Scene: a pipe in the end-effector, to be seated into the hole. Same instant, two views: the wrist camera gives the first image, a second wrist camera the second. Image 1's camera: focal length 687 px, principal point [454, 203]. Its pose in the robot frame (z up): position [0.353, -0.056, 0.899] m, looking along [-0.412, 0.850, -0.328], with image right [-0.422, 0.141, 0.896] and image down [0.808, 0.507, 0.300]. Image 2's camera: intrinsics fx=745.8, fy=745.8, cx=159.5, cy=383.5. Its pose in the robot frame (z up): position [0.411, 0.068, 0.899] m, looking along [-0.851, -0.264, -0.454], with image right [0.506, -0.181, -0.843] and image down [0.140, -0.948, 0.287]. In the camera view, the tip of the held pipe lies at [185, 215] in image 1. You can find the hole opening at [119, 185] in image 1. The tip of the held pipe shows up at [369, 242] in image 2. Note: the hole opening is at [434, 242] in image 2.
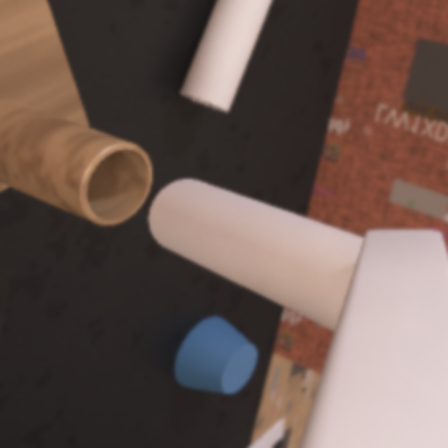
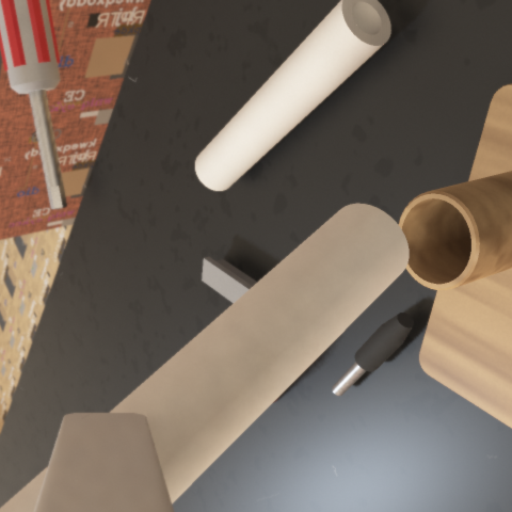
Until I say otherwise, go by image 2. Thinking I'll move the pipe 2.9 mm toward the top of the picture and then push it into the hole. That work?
No. That move goes the wrong way. Tilt the pipe's tail end 20.5° toward the top of the picture and 2.3° away from the viewer, pivoting on its tip. Shift the pipe 2.9 mm toward the bottom of the picture. Then guide it straight in.
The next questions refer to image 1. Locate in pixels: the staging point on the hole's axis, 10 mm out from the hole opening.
[157, 200]
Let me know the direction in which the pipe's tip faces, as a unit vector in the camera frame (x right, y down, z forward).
[-0.75, -0.20, 0.64]
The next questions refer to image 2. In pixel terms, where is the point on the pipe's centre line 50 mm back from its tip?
[161, 438]
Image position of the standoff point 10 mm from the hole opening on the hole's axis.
[394, 254]
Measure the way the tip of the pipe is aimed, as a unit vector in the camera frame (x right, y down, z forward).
[0.68, -0.60, 0.43]
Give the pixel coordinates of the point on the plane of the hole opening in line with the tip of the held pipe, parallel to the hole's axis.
[432, 225]
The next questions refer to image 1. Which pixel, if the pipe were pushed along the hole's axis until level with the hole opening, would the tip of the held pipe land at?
[127, 192]
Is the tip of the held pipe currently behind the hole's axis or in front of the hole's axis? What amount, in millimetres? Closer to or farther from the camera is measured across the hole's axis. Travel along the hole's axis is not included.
behind, 2.8 mm
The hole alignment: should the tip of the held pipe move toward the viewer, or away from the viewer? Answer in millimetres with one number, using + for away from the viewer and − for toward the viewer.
-2.8
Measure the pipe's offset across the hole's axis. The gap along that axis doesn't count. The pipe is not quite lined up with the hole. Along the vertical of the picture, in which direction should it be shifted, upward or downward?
Upward
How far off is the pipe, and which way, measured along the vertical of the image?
0.7 mm toward the bottom
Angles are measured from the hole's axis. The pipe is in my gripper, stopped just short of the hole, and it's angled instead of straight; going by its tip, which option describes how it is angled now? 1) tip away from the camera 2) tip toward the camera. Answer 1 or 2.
1
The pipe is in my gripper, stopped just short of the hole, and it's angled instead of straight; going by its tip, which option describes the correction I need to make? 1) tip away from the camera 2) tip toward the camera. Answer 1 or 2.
2
